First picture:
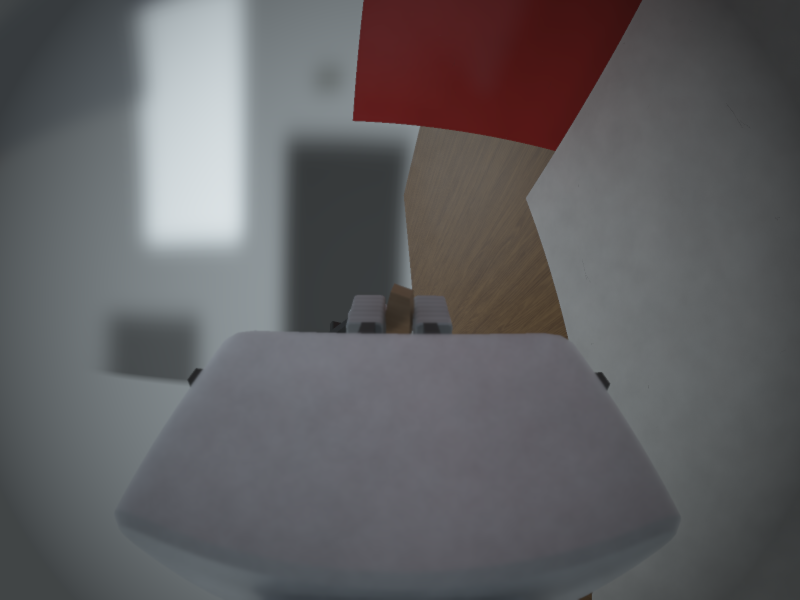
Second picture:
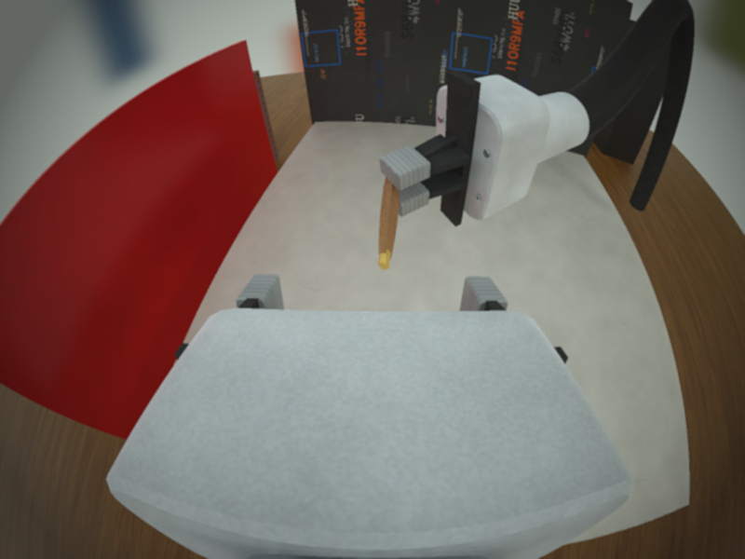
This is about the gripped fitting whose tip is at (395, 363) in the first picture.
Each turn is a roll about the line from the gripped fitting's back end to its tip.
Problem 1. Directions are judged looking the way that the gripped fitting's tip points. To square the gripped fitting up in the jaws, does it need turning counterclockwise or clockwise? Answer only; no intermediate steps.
Counterclockwise
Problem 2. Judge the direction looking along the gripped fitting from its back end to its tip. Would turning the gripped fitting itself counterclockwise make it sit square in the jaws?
Yes
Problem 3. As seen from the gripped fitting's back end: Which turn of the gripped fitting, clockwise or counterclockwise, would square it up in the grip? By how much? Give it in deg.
Counterclockwise, 20 degrees
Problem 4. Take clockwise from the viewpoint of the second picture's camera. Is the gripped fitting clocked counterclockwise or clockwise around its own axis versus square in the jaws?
Counterclockwise
